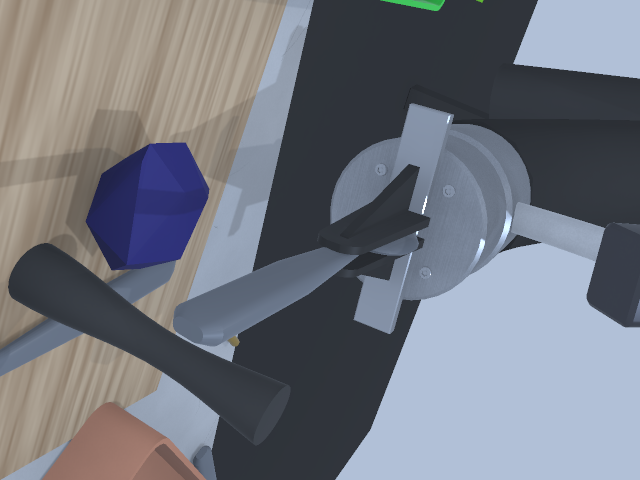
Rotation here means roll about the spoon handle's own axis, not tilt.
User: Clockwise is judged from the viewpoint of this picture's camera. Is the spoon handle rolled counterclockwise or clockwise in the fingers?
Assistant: Clockwise
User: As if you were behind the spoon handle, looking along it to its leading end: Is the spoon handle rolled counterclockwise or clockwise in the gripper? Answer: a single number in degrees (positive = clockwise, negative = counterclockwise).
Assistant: -7
